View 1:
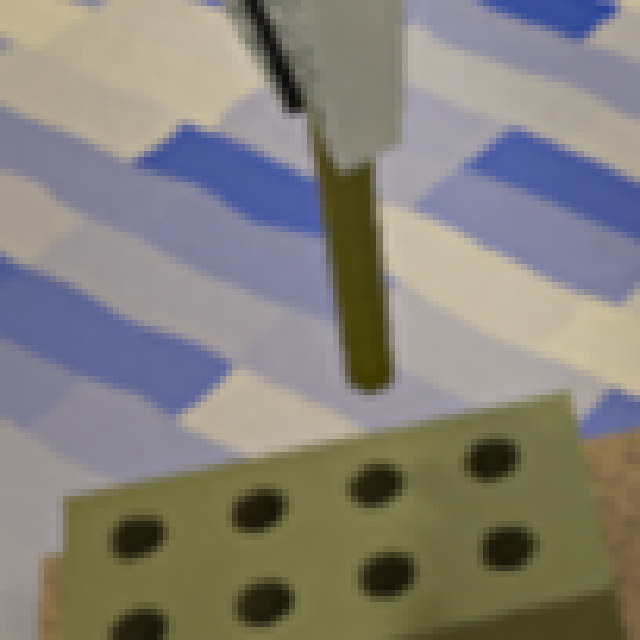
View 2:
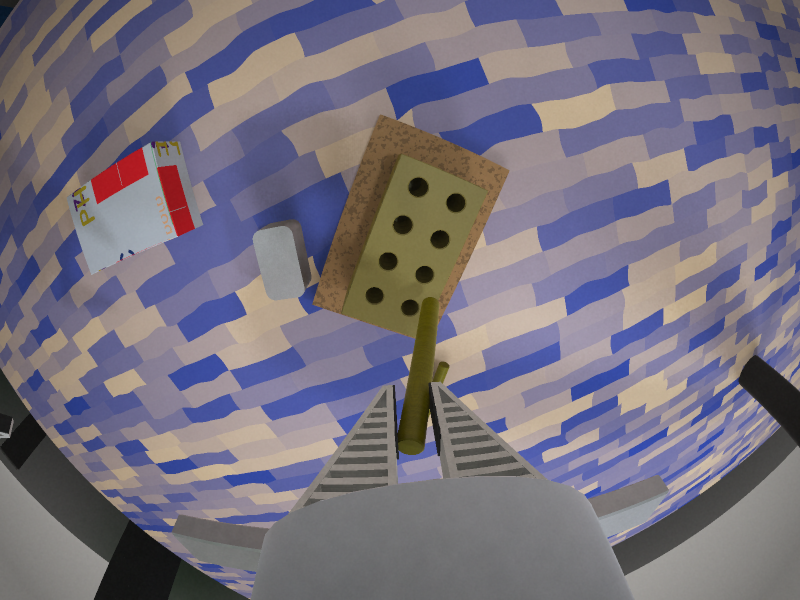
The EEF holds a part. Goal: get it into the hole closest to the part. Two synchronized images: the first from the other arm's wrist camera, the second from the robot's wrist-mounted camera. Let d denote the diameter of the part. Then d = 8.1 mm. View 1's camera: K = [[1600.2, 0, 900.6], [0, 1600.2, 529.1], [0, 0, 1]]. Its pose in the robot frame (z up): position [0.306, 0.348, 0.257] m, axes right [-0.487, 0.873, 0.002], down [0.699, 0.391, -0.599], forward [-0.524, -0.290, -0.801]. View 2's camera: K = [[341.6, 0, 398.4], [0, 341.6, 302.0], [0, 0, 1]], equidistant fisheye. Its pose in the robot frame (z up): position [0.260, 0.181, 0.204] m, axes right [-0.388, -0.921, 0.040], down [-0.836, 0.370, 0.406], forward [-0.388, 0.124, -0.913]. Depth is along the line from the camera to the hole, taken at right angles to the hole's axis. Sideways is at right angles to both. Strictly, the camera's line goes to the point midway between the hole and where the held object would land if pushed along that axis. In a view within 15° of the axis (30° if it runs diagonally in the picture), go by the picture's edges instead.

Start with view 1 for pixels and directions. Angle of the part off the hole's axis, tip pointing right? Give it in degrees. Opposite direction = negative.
-8
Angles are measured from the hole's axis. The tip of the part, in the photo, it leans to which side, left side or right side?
left
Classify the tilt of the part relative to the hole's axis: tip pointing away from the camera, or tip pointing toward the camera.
Away
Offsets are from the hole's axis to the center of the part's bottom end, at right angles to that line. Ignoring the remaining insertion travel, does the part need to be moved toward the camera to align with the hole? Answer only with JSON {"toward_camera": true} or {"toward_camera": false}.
{"toward_camera": true}
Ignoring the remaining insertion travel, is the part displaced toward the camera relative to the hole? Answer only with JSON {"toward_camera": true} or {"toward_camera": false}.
{"toward_camera": false}
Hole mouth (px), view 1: [375, 484]
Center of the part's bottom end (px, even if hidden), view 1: [370, 375]
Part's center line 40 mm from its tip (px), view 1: [349, 205]
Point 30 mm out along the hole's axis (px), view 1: [325, 365]
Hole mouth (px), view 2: [424, 274]
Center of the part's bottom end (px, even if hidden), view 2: [430, 304]
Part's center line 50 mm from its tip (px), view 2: [420, 380]
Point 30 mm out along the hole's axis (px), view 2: [432, 298]
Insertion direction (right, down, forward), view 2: [-0.04, -0.41, 0.91]
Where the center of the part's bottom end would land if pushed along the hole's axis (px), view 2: [424, 285]
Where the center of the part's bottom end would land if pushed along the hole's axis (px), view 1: [405, 466]
